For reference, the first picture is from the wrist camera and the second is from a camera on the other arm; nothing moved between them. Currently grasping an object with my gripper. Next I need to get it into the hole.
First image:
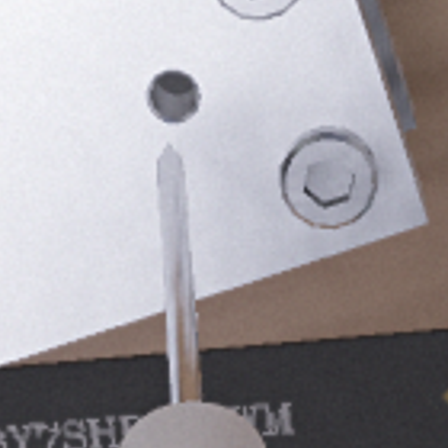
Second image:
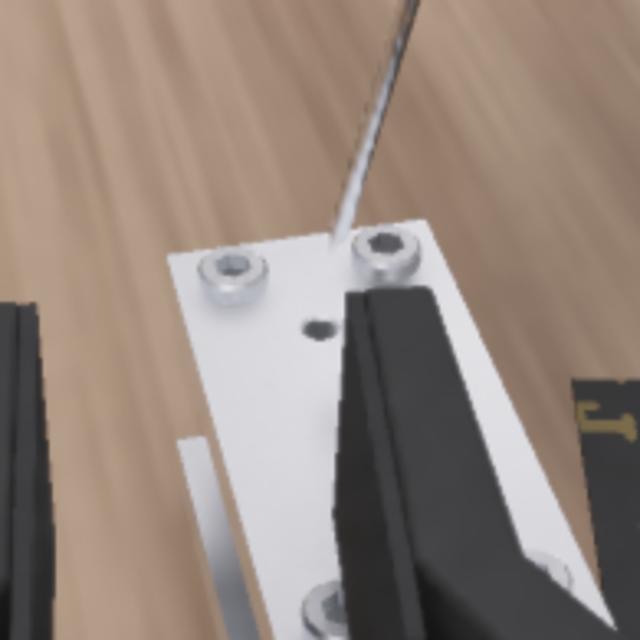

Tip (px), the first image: (168, 144)
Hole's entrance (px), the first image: (173, 96)
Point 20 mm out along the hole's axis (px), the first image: (161, 179)
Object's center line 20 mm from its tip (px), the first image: (180, 304)
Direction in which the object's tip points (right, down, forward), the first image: [-0.07, -0.65, 0.75]
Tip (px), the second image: (331, 255)
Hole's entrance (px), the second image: (320, 327)
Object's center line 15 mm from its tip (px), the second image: (374, 115)
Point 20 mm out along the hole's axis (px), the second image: (321, 150)
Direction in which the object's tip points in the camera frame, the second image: [-0.22, 0.77, 0.59]
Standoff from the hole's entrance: 8.6 mm
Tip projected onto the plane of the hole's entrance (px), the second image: (330, 328)
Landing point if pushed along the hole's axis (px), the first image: (173, 110)

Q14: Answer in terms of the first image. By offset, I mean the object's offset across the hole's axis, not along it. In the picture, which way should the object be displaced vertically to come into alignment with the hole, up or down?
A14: Up

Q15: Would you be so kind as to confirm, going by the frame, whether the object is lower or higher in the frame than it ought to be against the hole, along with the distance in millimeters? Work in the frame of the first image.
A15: Lower, 0.9 mm

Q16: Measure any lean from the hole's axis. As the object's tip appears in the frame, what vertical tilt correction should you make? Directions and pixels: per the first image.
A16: Tip tilted down

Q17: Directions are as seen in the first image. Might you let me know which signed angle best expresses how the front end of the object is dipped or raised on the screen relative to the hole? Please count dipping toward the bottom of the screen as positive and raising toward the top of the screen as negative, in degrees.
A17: -13°

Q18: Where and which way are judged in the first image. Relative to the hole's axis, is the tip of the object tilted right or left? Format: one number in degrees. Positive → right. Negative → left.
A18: -4

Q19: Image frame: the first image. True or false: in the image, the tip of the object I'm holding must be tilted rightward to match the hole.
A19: True

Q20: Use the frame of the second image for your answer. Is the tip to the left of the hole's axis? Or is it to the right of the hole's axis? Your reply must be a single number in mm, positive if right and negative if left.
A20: 0.9

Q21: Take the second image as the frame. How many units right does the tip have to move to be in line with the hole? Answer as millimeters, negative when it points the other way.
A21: -0.9
